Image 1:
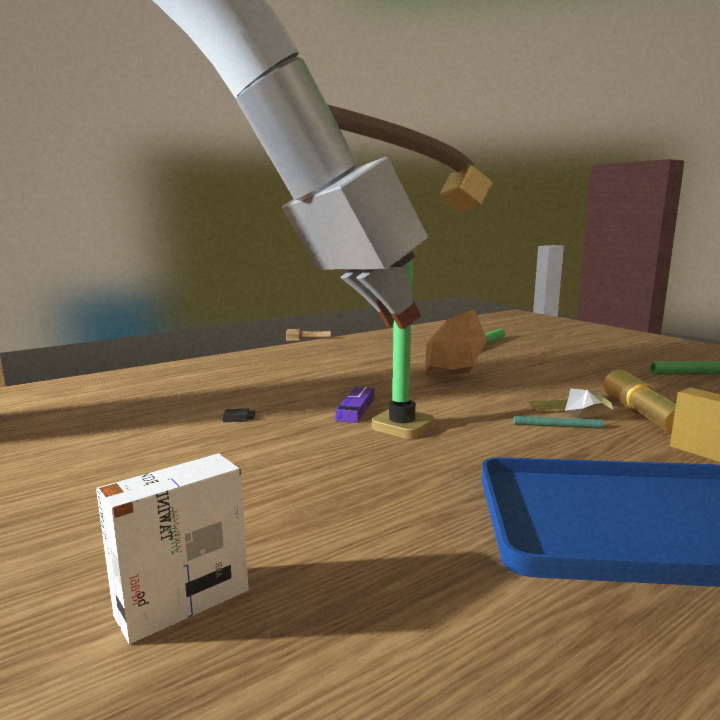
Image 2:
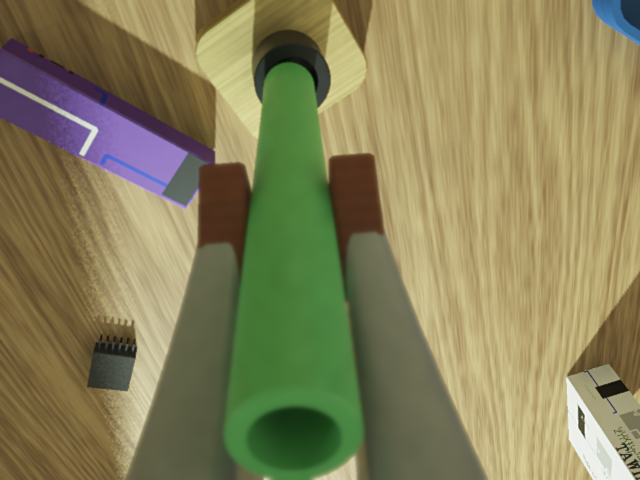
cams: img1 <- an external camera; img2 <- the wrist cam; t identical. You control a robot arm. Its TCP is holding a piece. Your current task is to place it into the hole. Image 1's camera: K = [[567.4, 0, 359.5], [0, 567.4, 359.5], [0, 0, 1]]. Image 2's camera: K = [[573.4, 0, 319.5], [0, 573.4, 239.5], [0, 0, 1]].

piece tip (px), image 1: x=400, y=400
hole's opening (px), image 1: x=402, y=403
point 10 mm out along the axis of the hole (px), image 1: x=402, y=391
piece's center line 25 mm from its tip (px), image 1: x=401, y=369
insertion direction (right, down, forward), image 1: [0.00, 0.97, 0.26]
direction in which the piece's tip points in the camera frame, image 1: [-0.01, 0.99, 0.15]
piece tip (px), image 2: x=289, y=88
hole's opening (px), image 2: x=292, y=82
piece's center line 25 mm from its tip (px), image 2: x=289, y=118
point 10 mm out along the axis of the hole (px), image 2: x=297, y=95
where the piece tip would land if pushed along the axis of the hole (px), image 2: x=288, y=85
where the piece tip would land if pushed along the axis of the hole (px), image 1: x=400, y=402
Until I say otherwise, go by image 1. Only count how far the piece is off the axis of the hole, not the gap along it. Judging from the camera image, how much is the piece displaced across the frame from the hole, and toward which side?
1.3 mm toward the left
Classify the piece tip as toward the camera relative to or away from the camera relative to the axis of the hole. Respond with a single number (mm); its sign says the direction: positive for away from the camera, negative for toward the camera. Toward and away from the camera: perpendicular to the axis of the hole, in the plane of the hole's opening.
0.8
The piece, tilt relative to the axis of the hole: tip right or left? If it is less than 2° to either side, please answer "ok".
ok
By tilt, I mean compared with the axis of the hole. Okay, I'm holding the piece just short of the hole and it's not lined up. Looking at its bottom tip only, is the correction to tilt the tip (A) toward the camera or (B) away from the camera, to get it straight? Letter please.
B
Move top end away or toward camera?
toward
